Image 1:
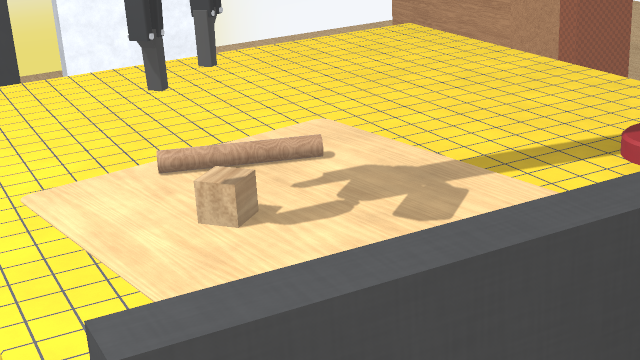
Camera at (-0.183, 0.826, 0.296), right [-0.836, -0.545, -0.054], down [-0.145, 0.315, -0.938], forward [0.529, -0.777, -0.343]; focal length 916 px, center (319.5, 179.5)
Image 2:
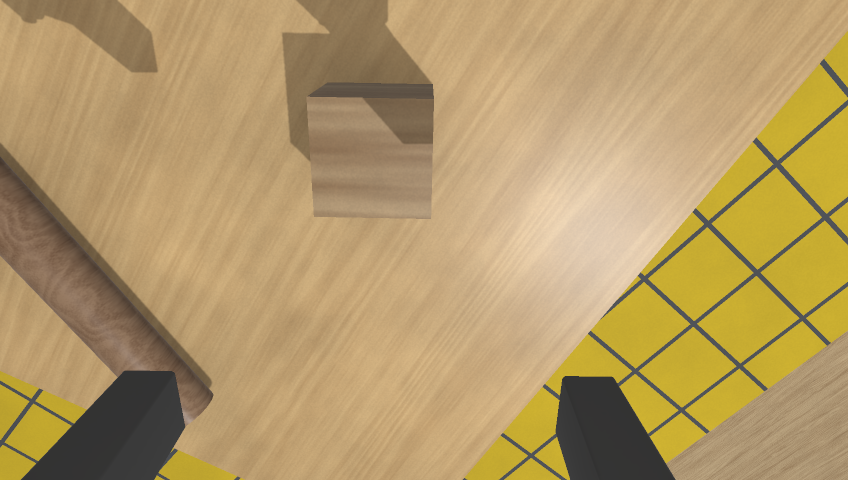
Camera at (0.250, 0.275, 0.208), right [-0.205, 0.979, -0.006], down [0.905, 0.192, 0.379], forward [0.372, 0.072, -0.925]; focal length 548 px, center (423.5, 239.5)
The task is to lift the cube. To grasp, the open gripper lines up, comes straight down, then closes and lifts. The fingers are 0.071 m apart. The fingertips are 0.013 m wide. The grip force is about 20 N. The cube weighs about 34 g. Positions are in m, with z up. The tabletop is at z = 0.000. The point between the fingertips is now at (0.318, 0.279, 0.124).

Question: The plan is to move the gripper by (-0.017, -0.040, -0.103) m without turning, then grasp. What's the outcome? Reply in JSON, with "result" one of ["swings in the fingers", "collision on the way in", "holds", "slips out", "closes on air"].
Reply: {"result": "collision on the way in"}

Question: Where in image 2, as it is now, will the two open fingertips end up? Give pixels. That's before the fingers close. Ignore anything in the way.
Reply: (190, 147) and (396, 149)

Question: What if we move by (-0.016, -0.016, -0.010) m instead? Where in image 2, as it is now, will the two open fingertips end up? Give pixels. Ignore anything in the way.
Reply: (122, 286) and (492, 291)

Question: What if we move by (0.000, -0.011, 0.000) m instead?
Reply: (122, 391) and (503, 395)

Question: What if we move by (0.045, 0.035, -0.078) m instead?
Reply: (366, 377) and (566, 379)

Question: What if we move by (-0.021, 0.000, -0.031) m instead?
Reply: (241, 237) and (555, 241)

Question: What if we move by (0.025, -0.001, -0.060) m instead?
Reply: (254, 337) and (486, 340)
